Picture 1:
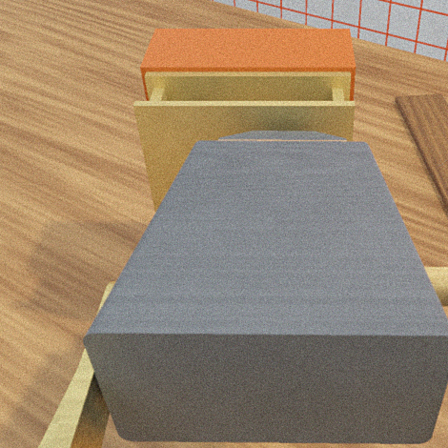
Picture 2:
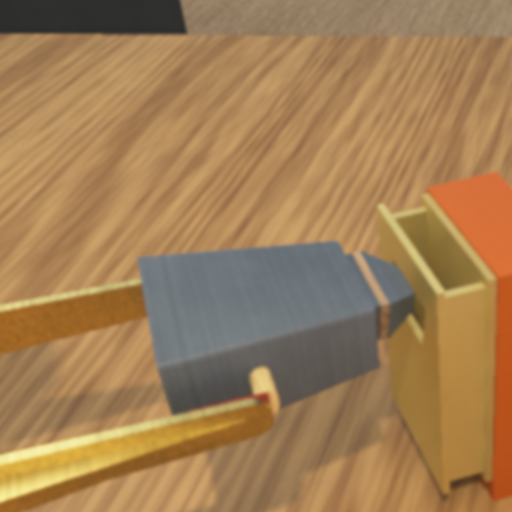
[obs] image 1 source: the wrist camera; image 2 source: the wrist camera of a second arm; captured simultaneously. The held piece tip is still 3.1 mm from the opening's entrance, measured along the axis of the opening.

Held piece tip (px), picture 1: [283, 144]
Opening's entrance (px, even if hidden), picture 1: [253, 174]
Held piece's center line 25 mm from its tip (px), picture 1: [281, 203]
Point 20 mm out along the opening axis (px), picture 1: [249, 220]
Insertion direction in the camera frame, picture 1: [0.00, -0.69, 0.72]
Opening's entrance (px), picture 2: [409, 304]
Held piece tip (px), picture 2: [407, 290]
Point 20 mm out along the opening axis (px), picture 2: [350, 319]
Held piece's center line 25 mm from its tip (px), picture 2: [329, 309]
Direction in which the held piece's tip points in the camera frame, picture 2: [0.96, -0.24, 0.16]
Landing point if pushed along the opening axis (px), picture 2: [416, 288]
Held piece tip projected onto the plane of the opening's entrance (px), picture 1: [284, 137]
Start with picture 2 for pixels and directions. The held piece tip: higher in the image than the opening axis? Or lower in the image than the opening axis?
Higher
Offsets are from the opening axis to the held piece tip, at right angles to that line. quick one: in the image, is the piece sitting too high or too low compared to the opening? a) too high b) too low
a
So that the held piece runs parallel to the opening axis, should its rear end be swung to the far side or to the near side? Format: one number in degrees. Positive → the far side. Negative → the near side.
0
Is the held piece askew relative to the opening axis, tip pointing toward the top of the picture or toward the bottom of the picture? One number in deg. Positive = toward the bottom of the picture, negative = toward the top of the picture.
1
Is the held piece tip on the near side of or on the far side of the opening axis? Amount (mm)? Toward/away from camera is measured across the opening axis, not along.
14.0 mm to the near side
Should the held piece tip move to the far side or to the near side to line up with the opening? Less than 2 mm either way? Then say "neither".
Far side
